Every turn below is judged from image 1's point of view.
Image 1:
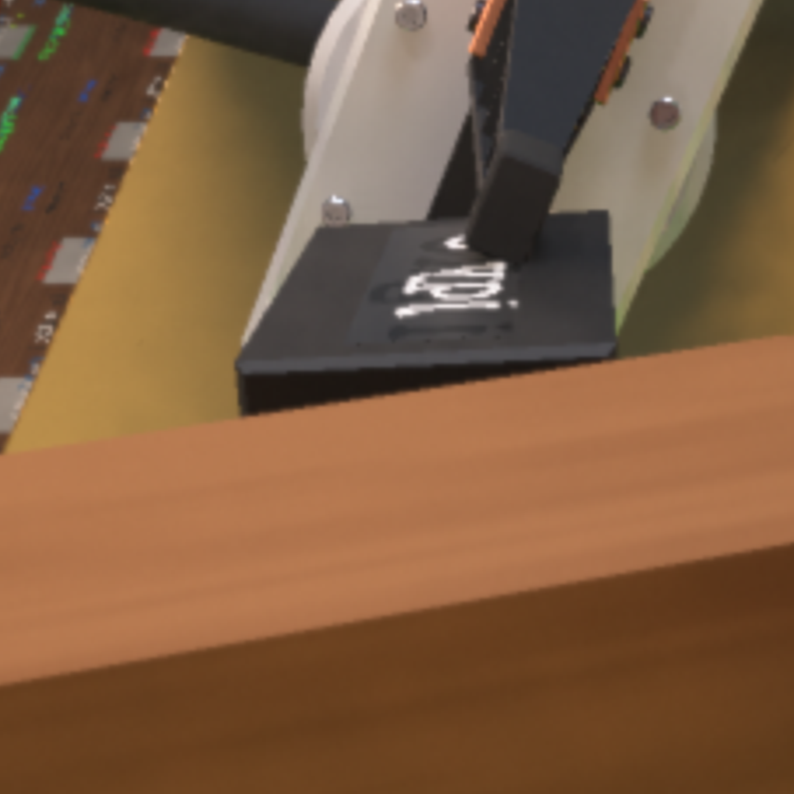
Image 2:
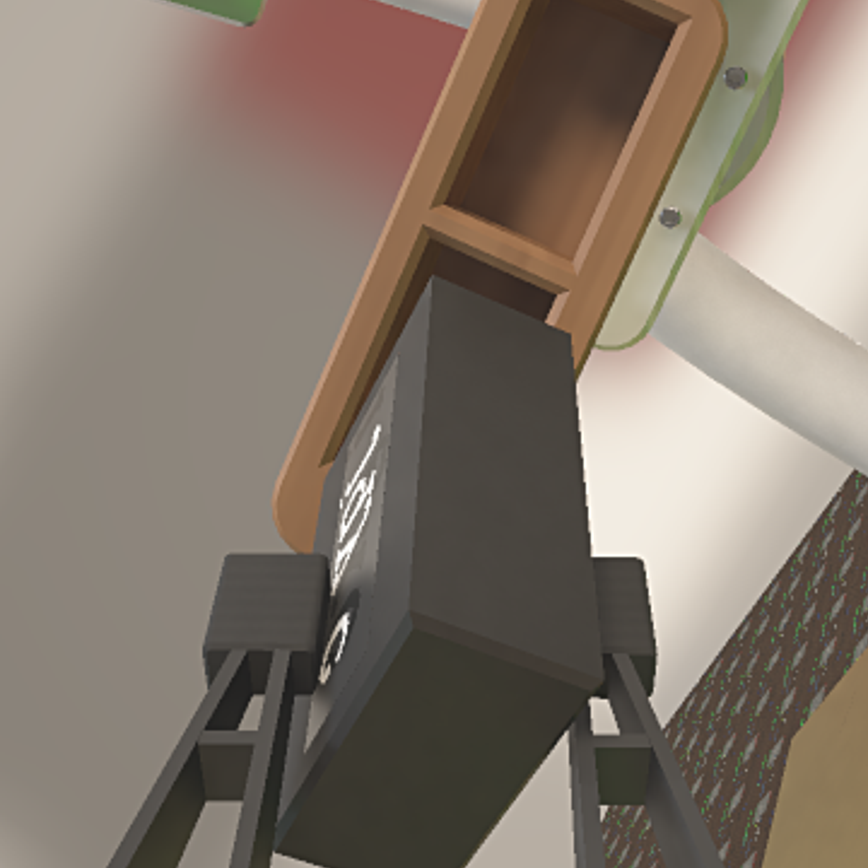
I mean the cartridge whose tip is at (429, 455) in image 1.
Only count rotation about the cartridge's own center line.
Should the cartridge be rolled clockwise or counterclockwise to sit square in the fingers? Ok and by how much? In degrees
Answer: Clockwise, 25°
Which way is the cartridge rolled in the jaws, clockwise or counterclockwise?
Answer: Counterclockwise
